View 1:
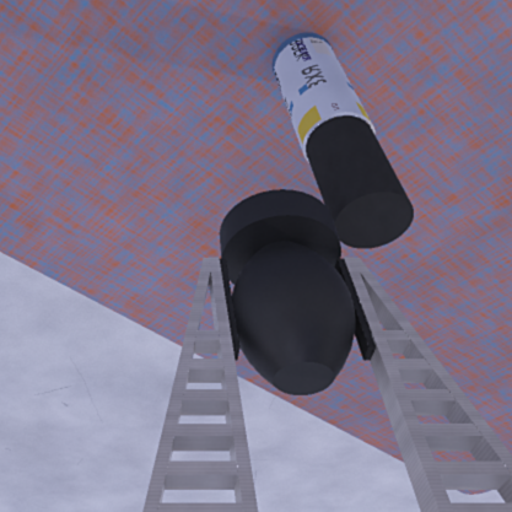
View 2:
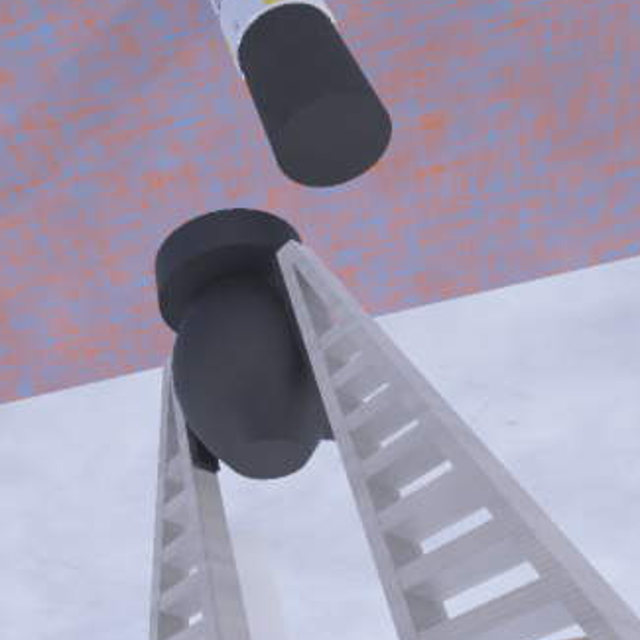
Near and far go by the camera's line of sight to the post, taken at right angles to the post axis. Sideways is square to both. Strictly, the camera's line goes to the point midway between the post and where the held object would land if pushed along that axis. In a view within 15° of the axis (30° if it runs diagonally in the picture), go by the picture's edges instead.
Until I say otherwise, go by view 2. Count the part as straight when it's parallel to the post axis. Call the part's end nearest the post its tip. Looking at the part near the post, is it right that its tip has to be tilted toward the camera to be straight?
No
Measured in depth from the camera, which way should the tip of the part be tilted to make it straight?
Away from the camera
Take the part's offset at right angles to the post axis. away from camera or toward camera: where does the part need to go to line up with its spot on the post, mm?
toward camera, 12.5 mm
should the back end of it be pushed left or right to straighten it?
right
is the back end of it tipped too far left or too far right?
left
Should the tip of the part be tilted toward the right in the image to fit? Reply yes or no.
no
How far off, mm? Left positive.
23.7 mm
